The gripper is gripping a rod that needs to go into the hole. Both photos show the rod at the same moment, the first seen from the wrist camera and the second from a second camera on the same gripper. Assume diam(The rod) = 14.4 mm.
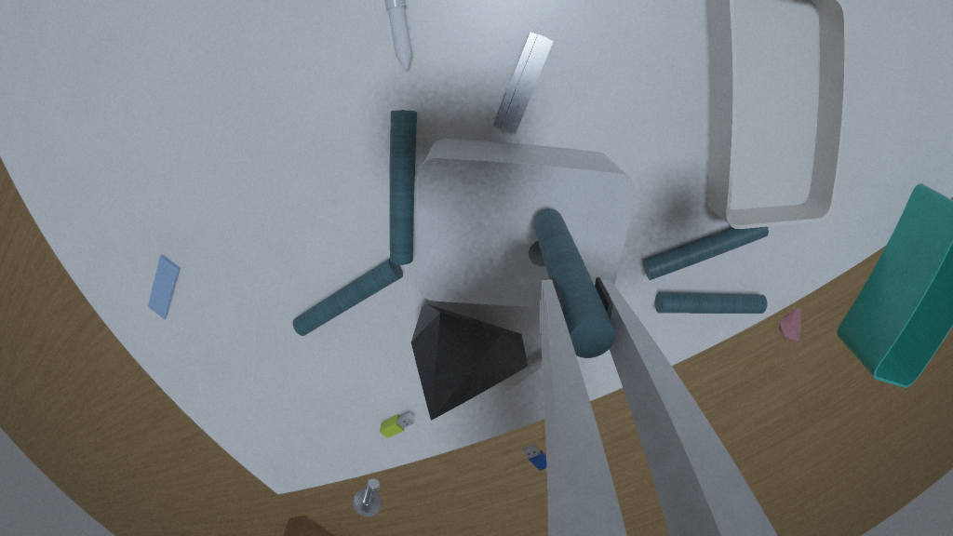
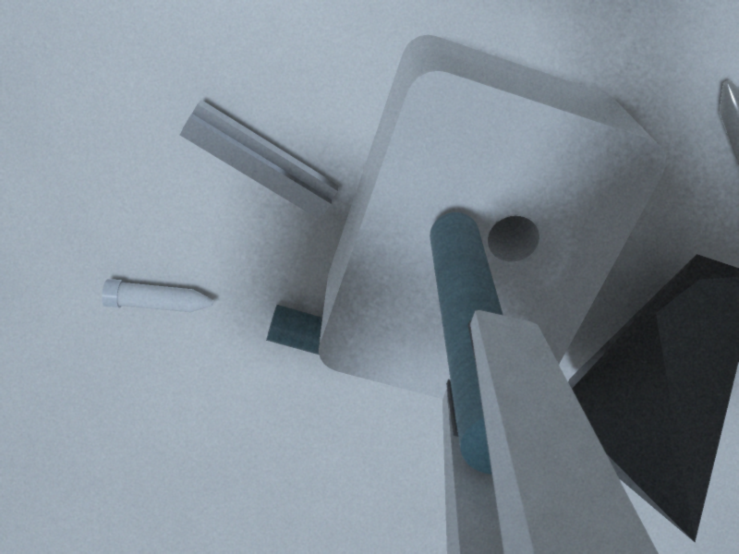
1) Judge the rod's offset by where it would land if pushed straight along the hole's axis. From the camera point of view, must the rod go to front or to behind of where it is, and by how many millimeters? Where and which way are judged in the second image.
To behind, 10 mm

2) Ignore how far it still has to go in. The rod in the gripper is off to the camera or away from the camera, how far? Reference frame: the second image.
To the camera, 10 mm.

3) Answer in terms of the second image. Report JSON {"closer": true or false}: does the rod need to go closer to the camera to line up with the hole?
{"closer": false}

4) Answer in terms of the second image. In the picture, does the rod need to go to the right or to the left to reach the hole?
It needs to go to the right.

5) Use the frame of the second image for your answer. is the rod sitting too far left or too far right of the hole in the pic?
too far left

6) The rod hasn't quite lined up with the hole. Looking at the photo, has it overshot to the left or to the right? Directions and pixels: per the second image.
It has overshot to the left.
